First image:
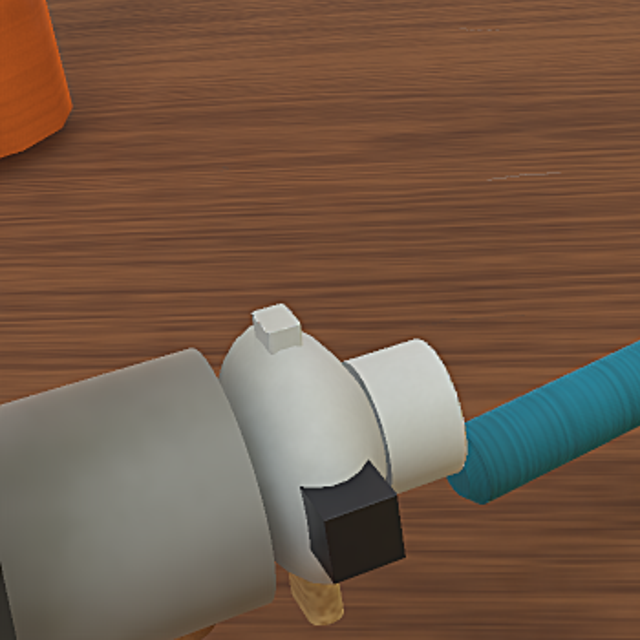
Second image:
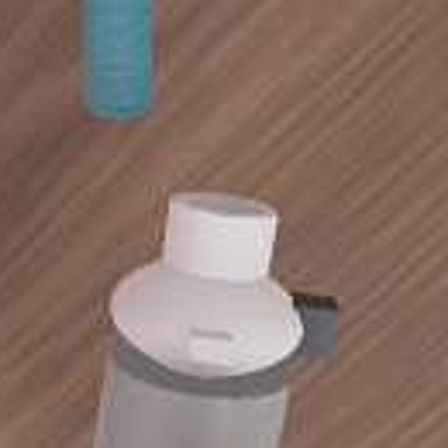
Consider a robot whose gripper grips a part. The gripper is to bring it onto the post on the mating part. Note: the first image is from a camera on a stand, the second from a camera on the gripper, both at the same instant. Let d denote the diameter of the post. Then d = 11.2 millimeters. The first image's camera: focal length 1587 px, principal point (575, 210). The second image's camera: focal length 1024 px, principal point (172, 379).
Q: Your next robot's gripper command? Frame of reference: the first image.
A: Tilt the part's back end 6° down in the image and 5° towards the camera, pivoting on its leading end. Move the part 9 mm down in the image and 27 mm away from the camera. Then guide it straight on.
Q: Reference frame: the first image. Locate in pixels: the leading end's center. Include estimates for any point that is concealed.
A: (437, 405)
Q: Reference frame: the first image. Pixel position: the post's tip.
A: (455, 472)
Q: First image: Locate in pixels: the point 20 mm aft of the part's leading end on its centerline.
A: (276, 459)
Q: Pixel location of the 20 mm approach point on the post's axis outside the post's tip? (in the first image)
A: (325, 535)
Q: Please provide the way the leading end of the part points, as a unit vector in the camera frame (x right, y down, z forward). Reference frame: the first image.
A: [0.87, -0.25, 0.41]
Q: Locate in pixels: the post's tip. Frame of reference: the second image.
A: (119, 114)
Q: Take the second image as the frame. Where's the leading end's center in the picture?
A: (224, 204)
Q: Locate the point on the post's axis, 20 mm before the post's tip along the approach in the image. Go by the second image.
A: (121, 231)
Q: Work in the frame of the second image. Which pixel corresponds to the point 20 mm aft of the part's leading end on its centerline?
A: (204, 329)
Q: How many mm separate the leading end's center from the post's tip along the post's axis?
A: 10 mm
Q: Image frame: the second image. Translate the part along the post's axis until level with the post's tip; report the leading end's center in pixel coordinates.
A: (225, 138)
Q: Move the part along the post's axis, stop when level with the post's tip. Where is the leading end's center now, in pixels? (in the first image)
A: (506, 373)
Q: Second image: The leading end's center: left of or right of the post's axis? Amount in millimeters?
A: 17 mm right
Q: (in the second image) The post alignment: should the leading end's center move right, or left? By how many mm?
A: 17 mm left
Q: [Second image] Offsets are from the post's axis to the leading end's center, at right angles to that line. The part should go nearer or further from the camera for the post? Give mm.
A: Further, 23 mm.
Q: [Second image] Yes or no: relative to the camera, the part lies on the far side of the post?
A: No
